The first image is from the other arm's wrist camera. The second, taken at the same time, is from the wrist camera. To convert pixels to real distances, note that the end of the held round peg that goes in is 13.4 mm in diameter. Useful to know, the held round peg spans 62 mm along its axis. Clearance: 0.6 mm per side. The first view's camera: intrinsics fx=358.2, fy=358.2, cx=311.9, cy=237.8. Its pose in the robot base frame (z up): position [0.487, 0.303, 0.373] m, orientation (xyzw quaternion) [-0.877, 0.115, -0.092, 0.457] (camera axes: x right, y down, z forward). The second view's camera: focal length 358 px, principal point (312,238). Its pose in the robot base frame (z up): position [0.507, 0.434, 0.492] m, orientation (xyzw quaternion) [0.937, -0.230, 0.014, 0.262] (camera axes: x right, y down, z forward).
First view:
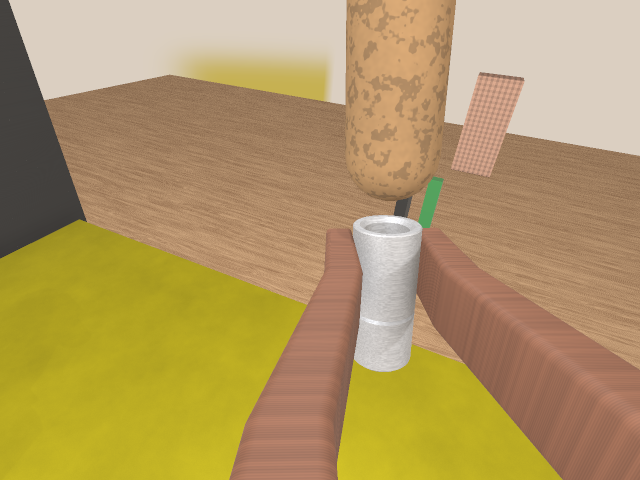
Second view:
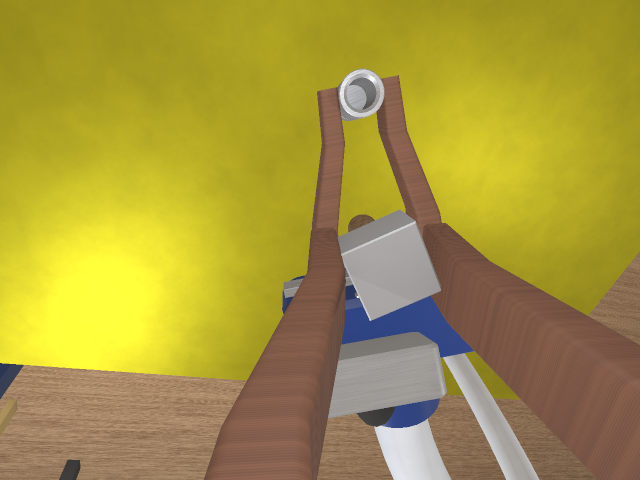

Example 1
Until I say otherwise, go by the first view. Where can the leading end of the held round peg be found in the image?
(389,198)
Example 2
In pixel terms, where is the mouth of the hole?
(387,224)
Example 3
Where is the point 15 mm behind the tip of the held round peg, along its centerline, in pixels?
(395,91)
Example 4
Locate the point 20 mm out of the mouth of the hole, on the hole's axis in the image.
(390,163)
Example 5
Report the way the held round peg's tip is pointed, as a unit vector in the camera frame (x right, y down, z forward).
[0.02, 0.94, 0.34]
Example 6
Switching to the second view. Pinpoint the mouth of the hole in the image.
(362,93)
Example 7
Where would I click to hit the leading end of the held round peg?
(360,225)
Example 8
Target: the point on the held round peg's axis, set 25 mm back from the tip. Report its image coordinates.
(370,240)
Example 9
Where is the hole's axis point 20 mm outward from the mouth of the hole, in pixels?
(369,88)
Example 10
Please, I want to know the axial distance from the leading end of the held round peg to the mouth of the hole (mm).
23.9
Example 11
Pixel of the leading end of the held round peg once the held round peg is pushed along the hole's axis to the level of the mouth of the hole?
(353,214)
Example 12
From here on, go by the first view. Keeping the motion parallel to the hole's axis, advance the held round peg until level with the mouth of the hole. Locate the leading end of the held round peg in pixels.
(381,332)
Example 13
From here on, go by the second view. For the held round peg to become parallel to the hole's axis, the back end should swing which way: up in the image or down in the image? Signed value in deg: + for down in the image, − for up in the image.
1
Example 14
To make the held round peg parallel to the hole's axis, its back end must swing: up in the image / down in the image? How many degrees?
1° down
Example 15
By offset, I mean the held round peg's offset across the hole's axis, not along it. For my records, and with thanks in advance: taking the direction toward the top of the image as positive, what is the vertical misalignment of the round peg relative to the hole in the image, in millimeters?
-60.2 mm
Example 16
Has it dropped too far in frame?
Yes
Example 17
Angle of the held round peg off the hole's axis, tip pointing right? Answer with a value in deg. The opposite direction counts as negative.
0
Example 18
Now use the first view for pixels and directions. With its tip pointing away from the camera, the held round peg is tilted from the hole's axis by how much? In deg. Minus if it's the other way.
-1
